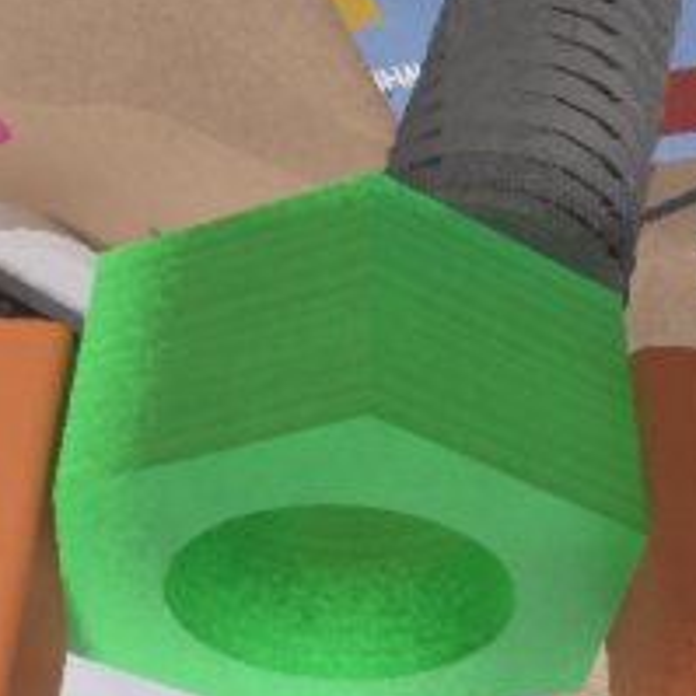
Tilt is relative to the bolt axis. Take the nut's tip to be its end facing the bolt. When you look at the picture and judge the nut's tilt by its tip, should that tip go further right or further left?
The tip should go further right.
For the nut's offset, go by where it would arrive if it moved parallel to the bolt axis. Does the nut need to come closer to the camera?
No.
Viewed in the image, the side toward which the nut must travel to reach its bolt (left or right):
Right
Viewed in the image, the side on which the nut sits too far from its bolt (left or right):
Left
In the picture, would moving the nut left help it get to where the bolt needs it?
No
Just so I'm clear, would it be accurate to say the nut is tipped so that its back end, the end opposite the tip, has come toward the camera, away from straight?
Yes
